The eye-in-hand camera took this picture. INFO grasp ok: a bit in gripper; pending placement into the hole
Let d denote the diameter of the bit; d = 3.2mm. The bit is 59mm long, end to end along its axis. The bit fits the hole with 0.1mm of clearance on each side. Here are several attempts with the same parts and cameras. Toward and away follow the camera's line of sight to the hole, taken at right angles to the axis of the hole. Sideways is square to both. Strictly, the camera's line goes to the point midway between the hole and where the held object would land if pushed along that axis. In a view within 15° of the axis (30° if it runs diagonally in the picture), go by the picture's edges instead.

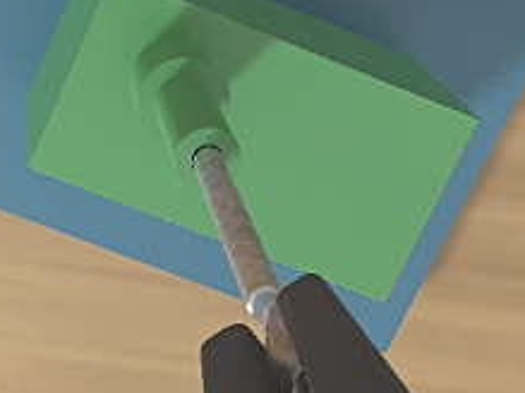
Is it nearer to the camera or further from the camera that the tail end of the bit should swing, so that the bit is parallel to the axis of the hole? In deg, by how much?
0.0 degrees
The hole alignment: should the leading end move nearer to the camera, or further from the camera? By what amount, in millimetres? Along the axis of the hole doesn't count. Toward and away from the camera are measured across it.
0.0 mm

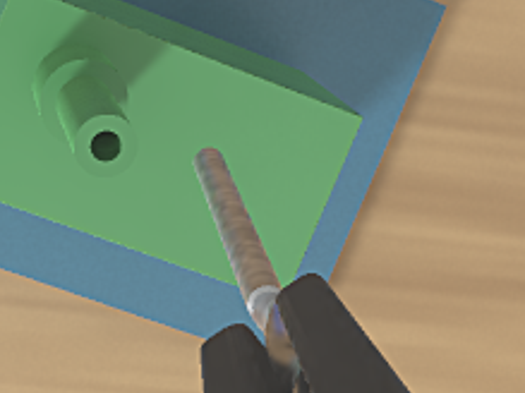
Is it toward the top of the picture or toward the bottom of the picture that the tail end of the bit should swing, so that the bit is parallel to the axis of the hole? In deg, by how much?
4.9 degrees up
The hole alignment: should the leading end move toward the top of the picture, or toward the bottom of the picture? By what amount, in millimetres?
0.2 mm down

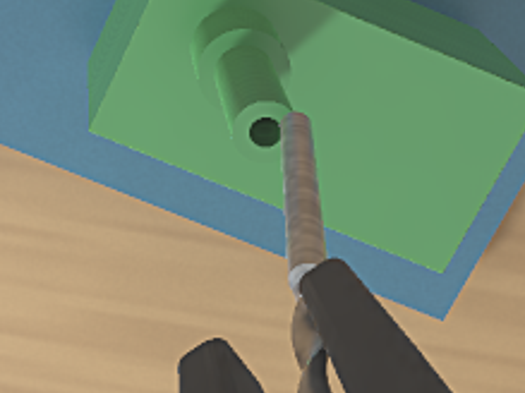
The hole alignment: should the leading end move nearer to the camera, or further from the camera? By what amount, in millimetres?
0.8 mm further

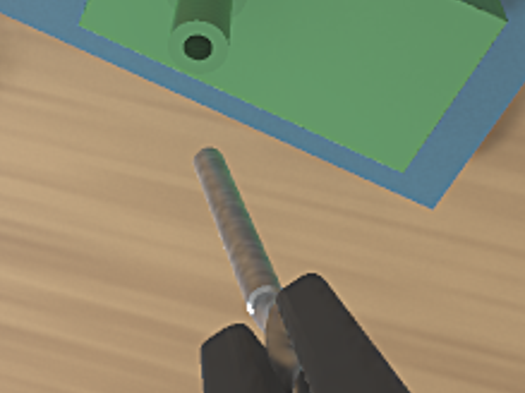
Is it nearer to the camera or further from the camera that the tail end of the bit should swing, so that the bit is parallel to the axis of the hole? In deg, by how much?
12.2 degrees further
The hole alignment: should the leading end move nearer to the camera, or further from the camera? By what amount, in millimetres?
3.5 mm nearer

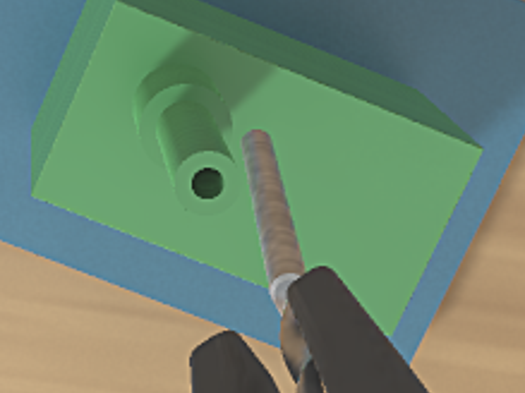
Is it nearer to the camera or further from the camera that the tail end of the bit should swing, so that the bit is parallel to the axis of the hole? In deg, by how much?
1.8 degrees nearer
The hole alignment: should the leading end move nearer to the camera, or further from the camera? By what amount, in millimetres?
2.0 mm further

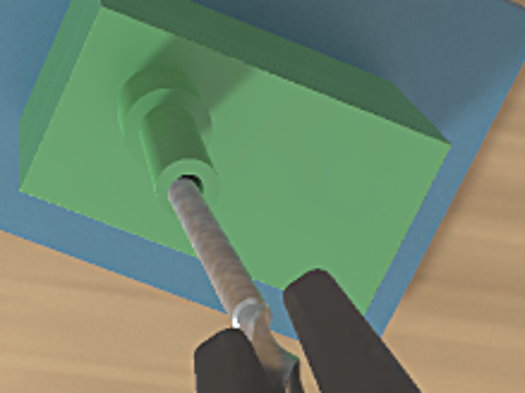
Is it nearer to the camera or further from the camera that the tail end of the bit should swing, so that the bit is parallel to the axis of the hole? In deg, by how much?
3.6 degrees further
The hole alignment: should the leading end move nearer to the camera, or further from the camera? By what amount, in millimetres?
2.7 mm further

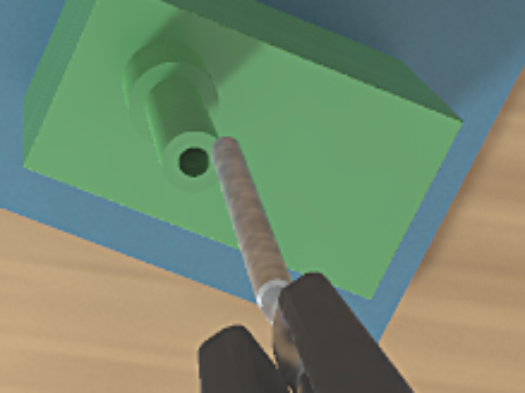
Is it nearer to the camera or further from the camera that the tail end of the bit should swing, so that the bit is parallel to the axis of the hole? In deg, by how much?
0.4 degrees nearer
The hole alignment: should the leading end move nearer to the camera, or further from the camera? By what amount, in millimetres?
1.9 mm further

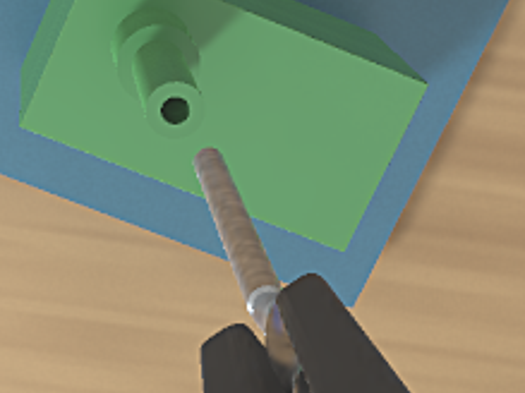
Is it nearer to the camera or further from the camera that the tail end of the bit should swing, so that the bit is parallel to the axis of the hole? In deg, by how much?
0.6 degrees nearer
